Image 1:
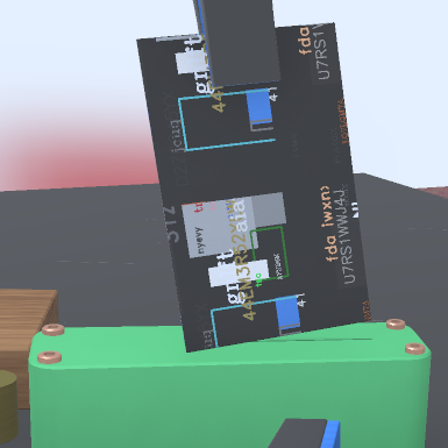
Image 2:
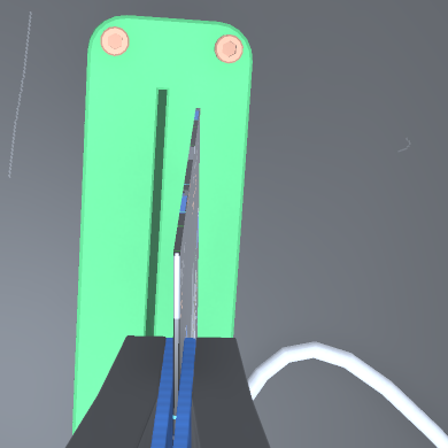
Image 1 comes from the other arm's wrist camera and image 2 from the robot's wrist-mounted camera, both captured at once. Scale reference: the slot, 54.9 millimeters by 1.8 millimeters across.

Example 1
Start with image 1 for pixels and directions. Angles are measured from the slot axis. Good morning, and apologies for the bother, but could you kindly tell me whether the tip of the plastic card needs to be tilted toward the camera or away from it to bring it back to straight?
Away
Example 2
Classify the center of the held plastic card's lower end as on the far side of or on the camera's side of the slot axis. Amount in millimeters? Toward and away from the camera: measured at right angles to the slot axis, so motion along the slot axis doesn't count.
camera's side, 8.8 mm
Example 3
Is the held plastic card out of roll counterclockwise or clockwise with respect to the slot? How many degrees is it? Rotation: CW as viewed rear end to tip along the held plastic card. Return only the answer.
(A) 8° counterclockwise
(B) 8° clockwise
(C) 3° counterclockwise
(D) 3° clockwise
C
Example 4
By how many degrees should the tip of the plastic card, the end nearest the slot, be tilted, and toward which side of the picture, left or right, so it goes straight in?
9° to the left
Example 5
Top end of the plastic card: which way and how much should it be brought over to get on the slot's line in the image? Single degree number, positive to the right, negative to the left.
9°
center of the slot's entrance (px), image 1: (283, 339)
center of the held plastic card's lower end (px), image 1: (281, 336)
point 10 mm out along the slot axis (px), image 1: (284, 307)
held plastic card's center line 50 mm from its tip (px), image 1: (256, 162)
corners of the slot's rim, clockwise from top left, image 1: (189, 340), (371, 337), (372, 338), (190, 342)
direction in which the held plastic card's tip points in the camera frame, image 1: [0.10, 0.97, 0.21]
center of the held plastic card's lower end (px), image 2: (196, 231)
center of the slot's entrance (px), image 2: (156, 217)
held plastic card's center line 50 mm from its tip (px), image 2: (186, 327)
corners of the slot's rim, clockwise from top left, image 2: (158, 91), (167, 92), (153, 336), (145, 336)
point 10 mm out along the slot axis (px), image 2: (159, 225)
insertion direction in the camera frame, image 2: [-0.14, -0.20, 0.97]
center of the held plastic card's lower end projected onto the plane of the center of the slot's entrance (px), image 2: (194, 227)
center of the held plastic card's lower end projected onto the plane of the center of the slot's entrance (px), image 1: (280, 349)
